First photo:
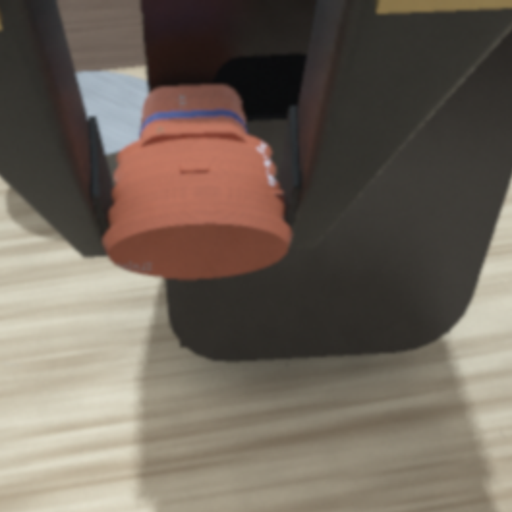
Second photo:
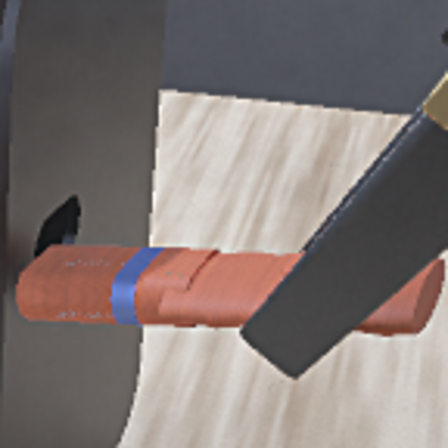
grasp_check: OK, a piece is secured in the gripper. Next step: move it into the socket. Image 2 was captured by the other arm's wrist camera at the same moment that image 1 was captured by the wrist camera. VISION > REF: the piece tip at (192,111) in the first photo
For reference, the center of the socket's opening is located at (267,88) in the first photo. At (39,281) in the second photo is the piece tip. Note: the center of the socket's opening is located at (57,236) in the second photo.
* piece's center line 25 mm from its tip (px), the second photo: (195,287)
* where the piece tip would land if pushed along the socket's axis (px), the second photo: (24,278)
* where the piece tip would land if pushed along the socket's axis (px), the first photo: (191,104)
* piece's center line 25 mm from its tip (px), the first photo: (194,159)
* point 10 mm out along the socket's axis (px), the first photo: (273,117)
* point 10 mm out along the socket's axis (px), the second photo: (116,247)
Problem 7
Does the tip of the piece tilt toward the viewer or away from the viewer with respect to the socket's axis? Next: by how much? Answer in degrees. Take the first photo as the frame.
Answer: away, 11 deg
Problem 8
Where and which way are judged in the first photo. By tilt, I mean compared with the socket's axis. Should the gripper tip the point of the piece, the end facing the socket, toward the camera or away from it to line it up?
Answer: Toward the camera
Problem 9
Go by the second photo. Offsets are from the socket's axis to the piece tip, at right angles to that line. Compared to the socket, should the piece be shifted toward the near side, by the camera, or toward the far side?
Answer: Toward the far side, 11.3 mm.
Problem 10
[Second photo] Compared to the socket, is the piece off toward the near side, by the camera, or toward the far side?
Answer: Toward the near side, 11.3 mm.
